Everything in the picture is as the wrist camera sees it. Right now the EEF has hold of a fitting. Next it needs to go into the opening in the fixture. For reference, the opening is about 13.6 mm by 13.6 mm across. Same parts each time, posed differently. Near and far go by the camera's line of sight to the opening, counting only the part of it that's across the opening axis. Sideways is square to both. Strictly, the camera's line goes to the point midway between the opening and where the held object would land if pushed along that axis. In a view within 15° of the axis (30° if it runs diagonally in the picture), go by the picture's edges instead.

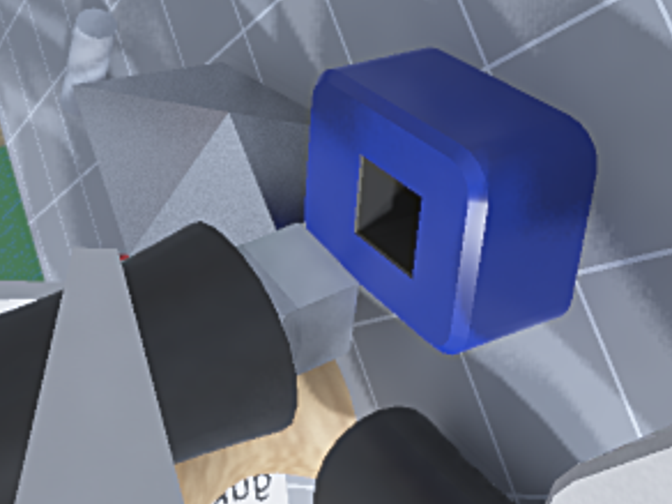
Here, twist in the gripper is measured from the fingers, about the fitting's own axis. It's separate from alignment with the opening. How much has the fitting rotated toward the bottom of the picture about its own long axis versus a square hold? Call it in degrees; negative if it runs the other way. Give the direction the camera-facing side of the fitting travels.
9
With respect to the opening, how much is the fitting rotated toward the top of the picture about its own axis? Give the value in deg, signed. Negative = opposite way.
-9
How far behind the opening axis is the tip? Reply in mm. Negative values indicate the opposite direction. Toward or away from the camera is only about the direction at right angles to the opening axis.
-7.6
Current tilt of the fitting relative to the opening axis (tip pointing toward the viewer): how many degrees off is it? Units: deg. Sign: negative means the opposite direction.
3
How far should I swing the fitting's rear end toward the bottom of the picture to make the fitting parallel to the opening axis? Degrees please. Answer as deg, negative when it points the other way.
-5
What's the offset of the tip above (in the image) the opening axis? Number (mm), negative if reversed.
-7.0
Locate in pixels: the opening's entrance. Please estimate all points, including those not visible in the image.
(386, 215)

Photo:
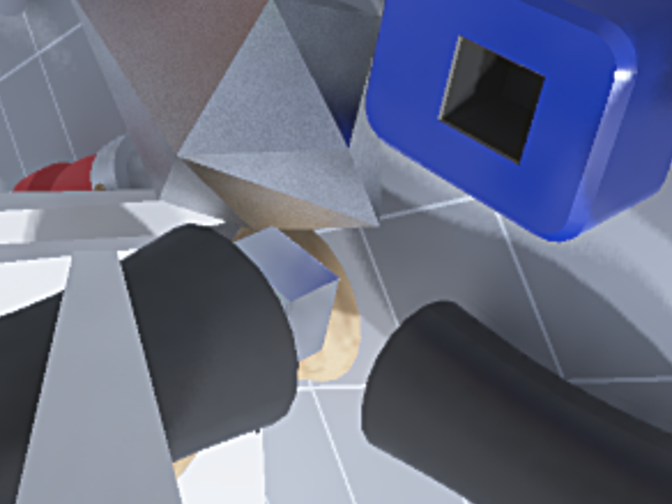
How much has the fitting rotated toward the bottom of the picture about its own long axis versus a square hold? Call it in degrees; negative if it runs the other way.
7
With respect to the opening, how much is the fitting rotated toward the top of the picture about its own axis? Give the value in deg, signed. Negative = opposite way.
-1
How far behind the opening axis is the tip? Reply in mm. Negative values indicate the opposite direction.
23.2
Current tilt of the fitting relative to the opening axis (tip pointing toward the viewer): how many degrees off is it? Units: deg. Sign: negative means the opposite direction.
0
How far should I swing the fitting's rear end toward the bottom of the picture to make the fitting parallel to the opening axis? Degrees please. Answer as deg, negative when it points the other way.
0
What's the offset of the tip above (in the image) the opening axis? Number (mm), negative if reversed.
-13.5
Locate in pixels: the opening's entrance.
(488, 99)

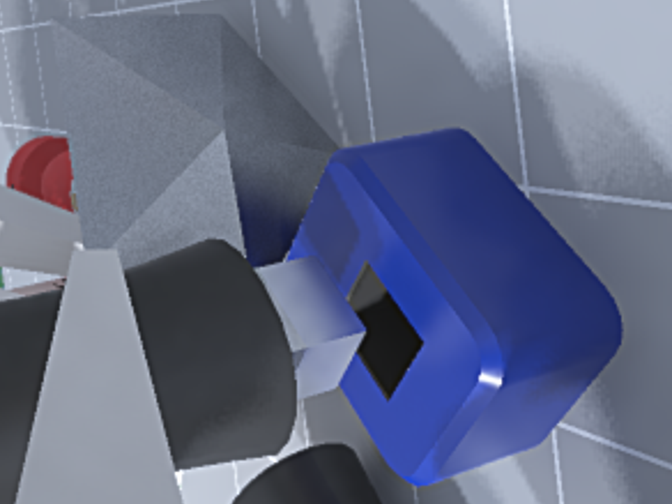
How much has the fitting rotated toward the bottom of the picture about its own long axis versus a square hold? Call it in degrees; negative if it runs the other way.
19
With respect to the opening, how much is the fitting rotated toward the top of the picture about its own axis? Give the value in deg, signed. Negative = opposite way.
1
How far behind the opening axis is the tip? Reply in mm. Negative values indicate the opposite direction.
1.5
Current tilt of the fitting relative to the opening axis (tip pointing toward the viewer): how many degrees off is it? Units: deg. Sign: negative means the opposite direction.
0
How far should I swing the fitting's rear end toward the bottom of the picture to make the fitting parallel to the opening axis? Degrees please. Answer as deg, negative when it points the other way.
0
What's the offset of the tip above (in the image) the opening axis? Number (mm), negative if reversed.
3.0
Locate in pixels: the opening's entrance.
(376, 330)

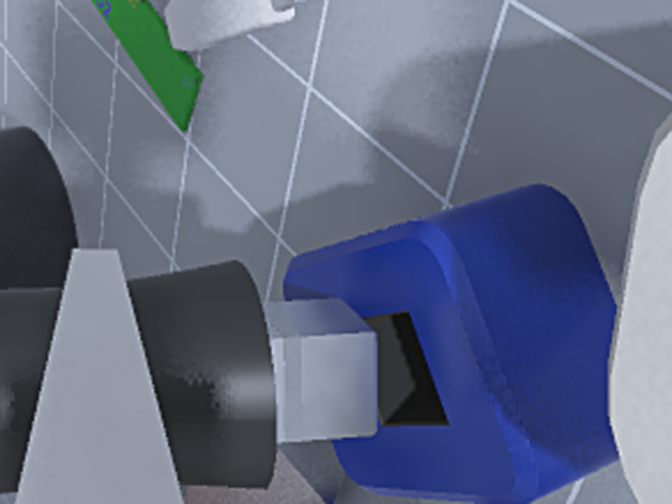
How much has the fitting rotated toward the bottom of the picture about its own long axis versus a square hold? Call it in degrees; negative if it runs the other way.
-17
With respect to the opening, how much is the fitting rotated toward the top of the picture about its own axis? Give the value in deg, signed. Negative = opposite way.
-22
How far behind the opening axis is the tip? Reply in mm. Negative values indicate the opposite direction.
2.2
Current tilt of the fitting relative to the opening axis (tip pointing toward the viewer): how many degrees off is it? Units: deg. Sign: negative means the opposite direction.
14
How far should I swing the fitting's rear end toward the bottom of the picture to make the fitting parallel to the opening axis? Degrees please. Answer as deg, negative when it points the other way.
15
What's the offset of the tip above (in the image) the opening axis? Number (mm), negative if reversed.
2.3
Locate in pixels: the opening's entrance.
(394, 370)

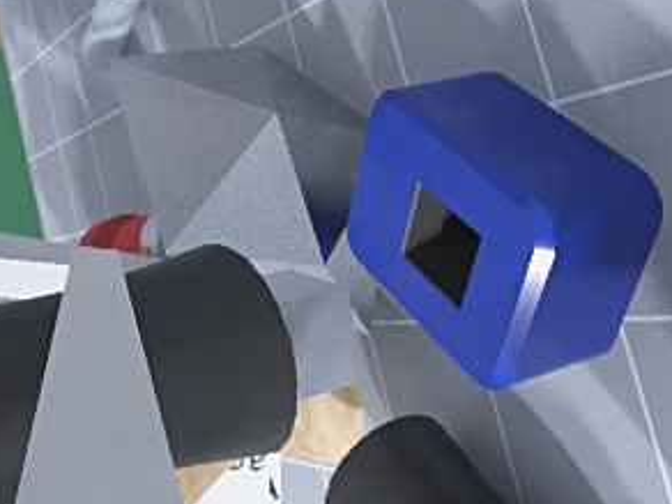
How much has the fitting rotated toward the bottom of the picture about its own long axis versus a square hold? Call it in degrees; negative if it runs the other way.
-20
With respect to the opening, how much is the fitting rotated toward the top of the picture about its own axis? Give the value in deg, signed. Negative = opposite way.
27
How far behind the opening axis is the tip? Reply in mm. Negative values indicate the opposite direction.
-1.5
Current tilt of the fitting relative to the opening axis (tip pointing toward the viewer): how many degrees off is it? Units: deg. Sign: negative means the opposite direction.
-2
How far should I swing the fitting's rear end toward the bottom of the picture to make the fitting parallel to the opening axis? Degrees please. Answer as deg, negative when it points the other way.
1
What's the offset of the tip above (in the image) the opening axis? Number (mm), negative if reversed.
-6.3
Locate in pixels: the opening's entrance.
(438, 246)

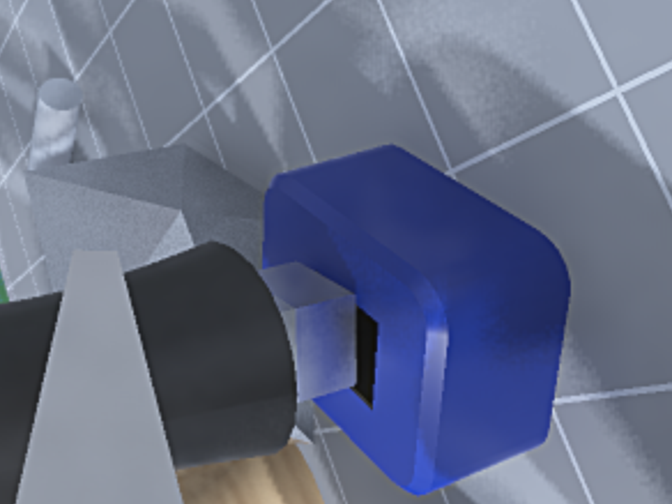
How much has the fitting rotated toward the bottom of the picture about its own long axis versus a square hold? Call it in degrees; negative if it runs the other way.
-12
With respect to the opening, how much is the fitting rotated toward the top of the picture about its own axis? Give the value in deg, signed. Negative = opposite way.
10
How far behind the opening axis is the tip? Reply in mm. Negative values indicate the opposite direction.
0.1
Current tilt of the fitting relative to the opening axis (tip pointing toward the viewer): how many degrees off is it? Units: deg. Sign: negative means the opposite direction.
-2
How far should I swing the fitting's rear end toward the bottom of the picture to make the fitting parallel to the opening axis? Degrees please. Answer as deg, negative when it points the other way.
3
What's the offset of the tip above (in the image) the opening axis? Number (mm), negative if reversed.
2.9
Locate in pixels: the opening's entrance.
(343, 338)

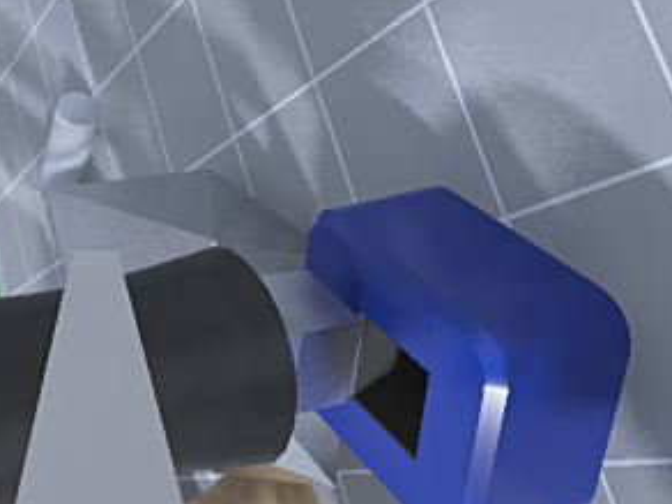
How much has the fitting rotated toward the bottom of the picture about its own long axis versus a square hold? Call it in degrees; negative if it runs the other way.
0
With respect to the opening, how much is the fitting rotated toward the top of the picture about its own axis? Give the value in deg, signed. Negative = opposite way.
-1
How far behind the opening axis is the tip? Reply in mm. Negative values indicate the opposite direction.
4.7
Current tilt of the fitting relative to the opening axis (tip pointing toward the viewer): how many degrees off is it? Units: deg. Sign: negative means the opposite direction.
-1
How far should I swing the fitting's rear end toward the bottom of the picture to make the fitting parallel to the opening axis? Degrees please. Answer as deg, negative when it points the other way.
3
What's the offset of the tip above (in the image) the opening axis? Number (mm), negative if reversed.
8.6
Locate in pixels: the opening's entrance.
(387, 385)

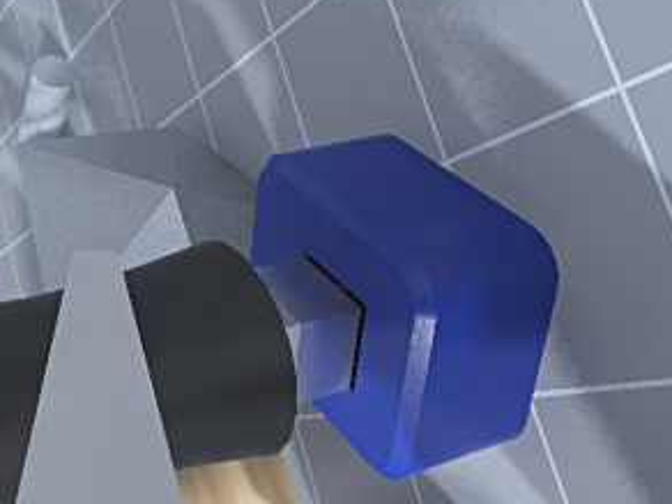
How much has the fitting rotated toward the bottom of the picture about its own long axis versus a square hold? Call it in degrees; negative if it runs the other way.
0
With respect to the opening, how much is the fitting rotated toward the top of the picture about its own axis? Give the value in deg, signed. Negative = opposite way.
0
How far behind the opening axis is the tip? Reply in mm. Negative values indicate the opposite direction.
0.0
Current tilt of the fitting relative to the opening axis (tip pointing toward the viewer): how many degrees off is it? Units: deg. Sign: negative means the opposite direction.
0
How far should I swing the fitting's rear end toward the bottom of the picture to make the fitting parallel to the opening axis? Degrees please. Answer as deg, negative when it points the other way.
0
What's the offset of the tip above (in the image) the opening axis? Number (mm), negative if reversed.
0.0
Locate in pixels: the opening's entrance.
(328, 320)
